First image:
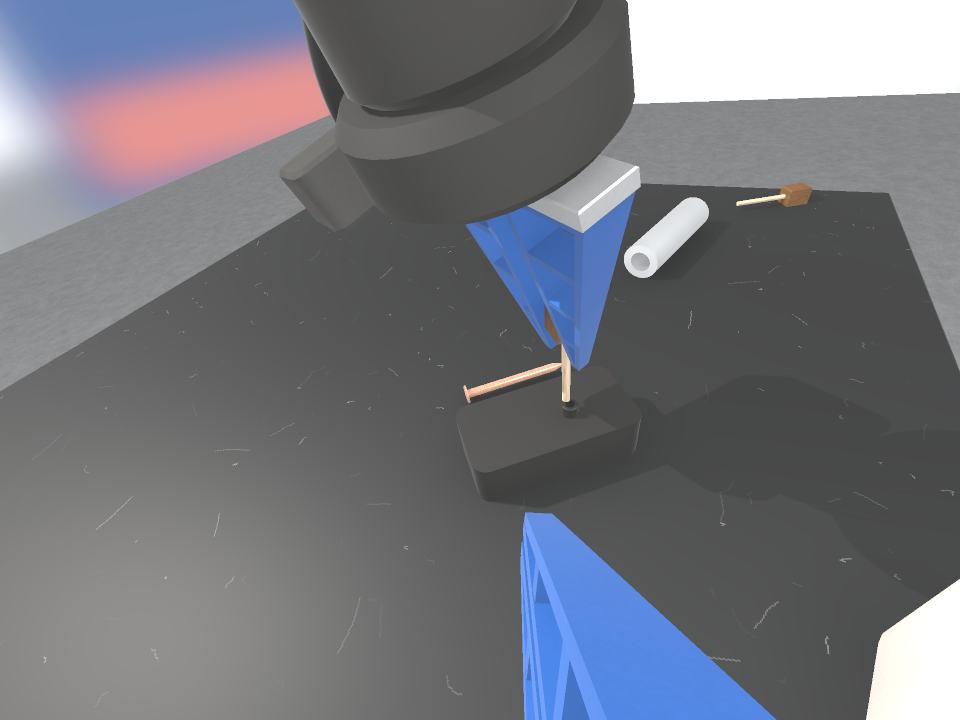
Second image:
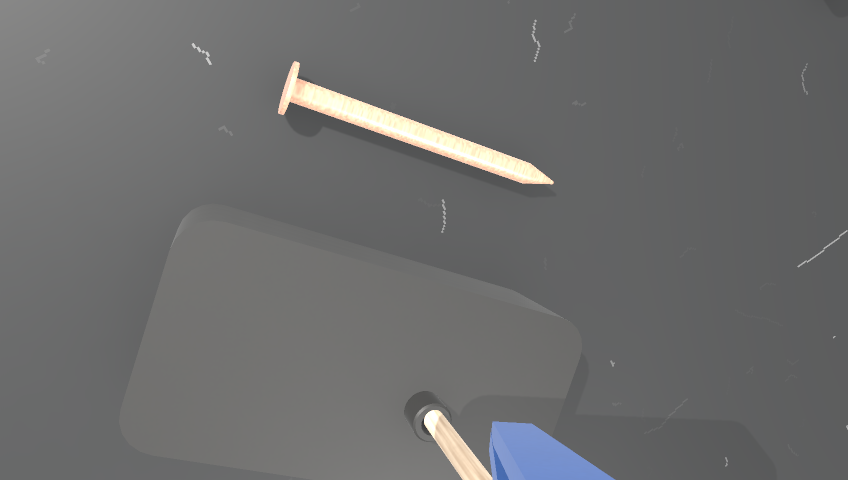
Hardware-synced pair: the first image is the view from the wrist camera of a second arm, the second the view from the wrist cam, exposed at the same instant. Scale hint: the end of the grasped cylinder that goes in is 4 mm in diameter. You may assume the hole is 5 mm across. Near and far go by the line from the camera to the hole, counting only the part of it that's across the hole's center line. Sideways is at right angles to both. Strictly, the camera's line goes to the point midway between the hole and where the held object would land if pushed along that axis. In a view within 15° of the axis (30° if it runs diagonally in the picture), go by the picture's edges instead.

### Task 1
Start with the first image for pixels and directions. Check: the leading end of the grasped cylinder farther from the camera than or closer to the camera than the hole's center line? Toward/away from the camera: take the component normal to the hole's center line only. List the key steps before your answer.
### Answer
The first image: tip at (566, 399), hole at (570, 404)
The second image: tip at (433, 419), hole at (433, 423)
Let g be the gap along the axis, d the offset away from the first image's camera, and s the offset to the right in the first image
s ≈ -2.0 mm
In the first image it looks 2.4 mm out along the axis: 0.68 g + 0.74 d = 2.4
In the second image it looks 0.5 mm across the axis (right is positive): 0.98 d + 0.21 s = 0.5
Solving: g = 2.5 mm, d = 0.9 mm
=> Farther
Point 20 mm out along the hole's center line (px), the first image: (570, 375)
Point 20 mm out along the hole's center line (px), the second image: (471, 476)
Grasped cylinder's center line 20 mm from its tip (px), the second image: (473, 473)
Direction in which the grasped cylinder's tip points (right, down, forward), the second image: [-0.31, -0.17, 0.94]
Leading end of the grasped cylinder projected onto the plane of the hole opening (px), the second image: (429, 414)
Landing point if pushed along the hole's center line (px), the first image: (566, 402)
